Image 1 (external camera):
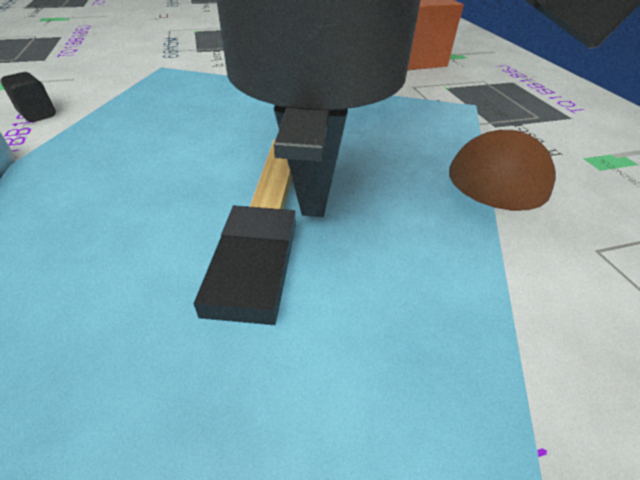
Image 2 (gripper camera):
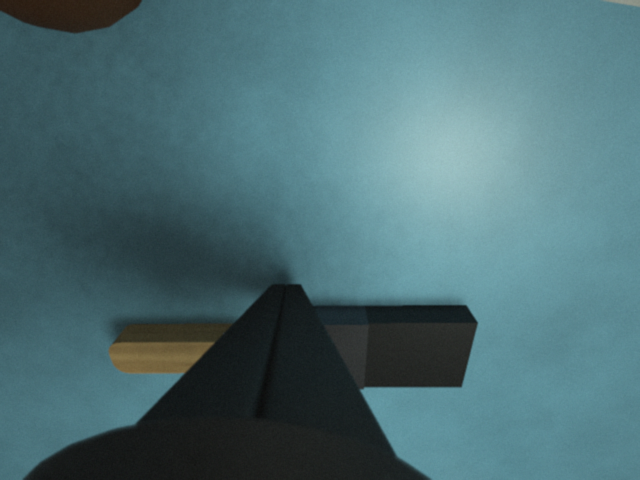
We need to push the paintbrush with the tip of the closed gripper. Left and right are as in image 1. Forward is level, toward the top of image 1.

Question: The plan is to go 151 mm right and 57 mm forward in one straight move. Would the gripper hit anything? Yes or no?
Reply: Yes
